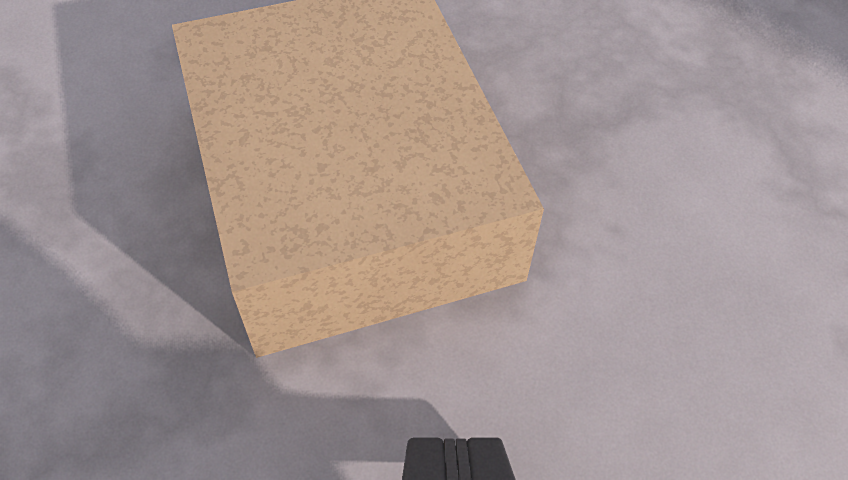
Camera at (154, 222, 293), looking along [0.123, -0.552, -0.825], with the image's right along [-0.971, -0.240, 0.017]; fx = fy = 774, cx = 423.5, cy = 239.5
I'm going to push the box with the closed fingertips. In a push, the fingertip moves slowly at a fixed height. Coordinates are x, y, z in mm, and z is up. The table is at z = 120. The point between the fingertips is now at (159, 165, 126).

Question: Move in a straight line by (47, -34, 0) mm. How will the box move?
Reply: It slides, and turns clockwise by about 15° (seen from above).

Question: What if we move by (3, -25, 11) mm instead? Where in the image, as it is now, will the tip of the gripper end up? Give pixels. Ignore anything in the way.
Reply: (466, 329)

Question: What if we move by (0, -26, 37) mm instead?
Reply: (492, 267)
